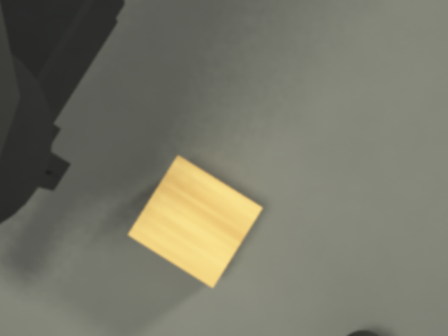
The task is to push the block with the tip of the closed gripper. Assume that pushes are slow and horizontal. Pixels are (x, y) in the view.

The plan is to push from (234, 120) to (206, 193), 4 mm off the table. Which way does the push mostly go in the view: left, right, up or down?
down

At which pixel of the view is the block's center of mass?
(197, 221)

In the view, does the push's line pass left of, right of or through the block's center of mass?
Through it

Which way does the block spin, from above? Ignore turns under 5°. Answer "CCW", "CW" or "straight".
straight
